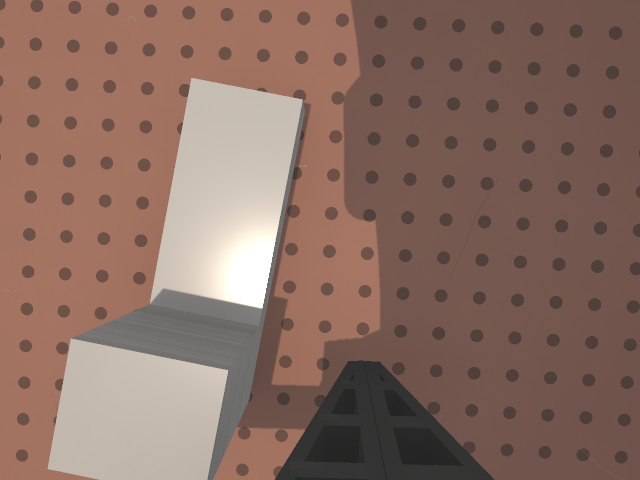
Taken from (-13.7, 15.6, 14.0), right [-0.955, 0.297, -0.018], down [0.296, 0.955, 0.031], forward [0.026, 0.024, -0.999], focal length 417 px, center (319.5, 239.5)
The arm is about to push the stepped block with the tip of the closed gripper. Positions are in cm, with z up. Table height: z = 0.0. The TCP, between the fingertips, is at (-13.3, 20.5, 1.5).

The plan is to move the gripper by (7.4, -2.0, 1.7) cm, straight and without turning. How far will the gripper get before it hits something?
About 2.2 cm
